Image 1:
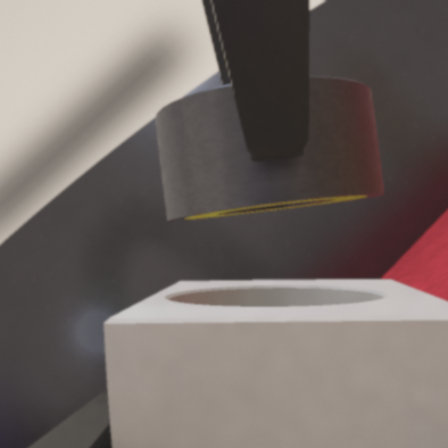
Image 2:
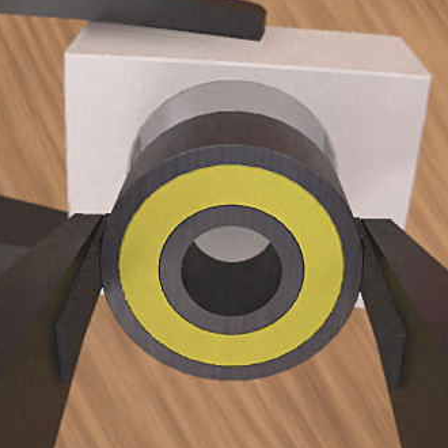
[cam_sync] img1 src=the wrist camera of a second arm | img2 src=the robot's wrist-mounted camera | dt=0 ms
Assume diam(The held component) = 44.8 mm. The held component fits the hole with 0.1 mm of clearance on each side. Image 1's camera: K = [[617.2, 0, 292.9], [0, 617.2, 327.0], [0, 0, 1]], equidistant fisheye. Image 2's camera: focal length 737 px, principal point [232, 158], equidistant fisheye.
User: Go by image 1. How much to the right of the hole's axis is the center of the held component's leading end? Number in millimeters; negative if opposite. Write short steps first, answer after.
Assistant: Leading end at [275, 207], hole at [276, 294]
Gap along the axis ≈ 18.1 mm
Pushed straight in, it lands at [276, 294]
Its miss has a component of 0.5 px right
Scale that way ≈ 4.8 px/mm
Offset = 0.5 / 4.8 = 0.1 mm
So: 0.1
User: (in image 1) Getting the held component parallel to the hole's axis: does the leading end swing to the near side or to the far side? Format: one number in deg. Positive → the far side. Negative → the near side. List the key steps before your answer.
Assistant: If it were straight, the held component would be seen about 93° from end-on
It's seen about 92° from end-on
Its rear end leans 93 - 92 = 1° to the near side, so its leading end points to the far side
So: -1
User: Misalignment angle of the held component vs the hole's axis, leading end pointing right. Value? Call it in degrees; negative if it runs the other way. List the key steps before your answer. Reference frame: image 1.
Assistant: Leading end at [275, 207]
10 mm back along its center line: [270, 159]
If it were straight, that would be at [275, 159]
The difference has a component of 5.6 px left
At about 4.85 px/mm, that's 5.6 / 4.85 = 1.2 mm
Its rear end leans asin(1.2 / 10) = 7° that way, so its leading end points right
So: 7
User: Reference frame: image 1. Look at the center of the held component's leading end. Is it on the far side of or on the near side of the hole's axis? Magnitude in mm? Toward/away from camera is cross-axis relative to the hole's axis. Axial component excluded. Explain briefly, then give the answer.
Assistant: Image 1: leading end at [275, 207], hole at [276, 294]
Image 2: leading end at [232, 222], hole at [232, 181]
Let g be the gap along the axis, d the offset away from image 1's camera, and s the offset to the right in image 1
s ≈ 0.1 mm
In image 1 it looks 18.0 mm out along the axis: 1.0 g + 0.09 d = 18.0
In image 2 it looks 0.0 mm across the axis (right is positive): 1.0 d - 0.07 s = 0.0
Solving: g = 18.0 mm, d = 0.0 mm
So: 0.0 mm
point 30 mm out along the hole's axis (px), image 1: [275, 150]
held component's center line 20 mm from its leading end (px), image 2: [231, 267]
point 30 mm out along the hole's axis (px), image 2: [232, 254]
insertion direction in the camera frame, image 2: [0.00, -0.41, 0.91]
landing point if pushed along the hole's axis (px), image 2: [232, 181]
